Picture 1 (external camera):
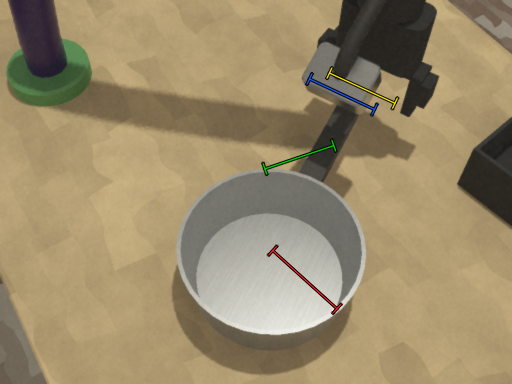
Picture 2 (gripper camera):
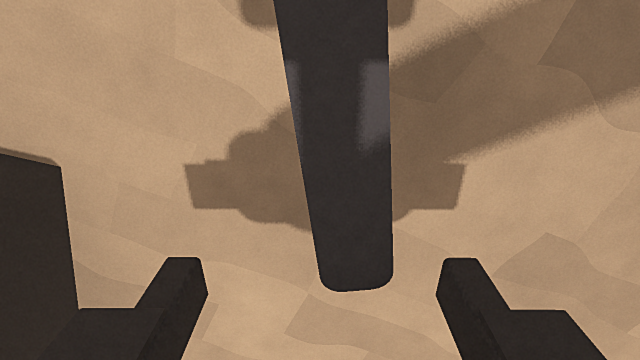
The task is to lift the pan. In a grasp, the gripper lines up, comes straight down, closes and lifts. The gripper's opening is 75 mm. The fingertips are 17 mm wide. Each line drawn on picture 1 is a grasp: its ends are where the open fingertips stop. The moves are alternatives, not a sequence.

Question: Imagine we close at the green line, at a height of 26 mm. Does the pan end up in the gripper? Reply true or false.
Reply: false

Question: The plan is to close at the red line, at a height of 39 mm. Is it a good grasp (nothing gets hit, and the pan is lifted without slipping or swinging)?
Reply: No.
